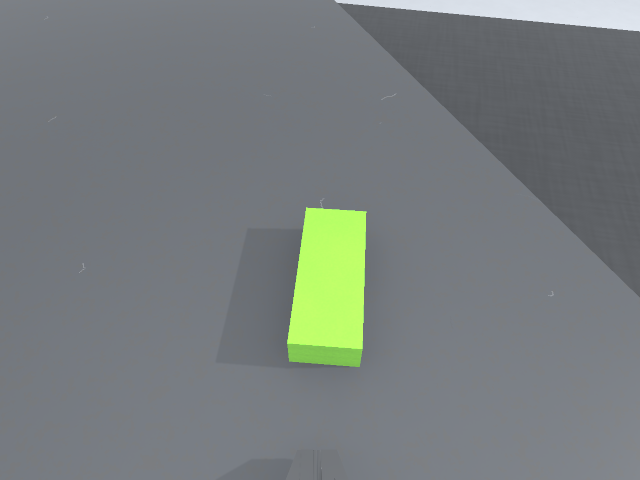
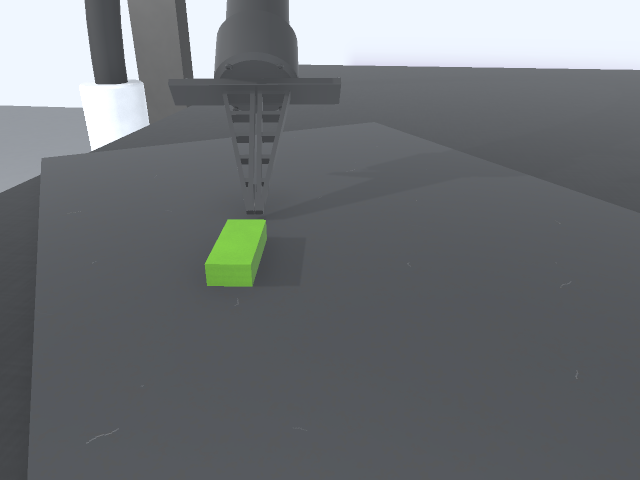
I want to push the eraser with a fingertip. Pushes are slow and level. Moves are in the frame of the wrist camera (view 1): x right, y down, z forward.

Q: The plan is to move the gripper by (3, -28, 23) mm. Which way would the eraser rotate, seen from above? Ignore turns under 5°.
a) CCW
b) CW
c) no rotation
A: c
